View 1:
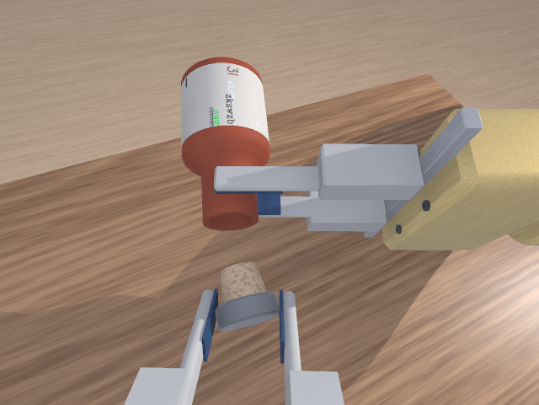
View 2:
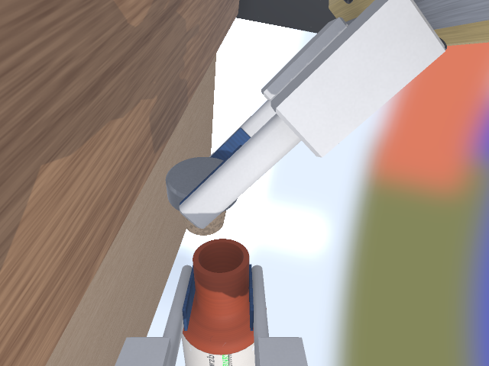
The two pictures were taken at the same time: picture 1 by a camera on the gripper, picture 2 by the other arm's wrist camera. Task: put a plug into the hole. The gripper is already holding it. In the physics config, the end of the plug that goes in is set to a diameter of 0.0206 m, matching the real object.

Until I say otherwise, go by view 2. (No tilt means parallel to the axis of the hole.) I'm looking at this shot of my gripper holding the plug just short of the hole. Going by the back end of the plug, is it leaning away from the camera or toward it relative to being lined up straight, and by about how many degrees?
Toward the camera, 9°
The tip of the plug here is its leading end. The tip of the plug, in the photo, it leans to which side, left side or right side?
left
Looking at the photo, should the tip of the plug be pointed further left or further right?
It should be pointed further right.
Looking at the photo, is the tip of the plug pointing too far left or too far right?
It's pointing too far left.
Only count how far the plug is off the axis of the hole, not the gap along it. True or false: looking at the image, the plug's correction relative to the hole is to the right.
True
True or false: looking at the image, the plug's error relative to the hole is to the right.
False
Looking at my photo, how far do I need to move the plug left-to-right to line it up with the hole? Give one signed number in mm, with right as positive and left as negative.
+7 mm
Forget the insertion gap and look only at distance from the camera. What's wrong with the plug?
Too close to the camera.
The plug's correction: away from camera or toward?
Away from the camera.
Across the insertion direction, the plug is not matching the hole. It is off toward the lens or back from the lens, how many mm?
Toward the lens, 1 mm.
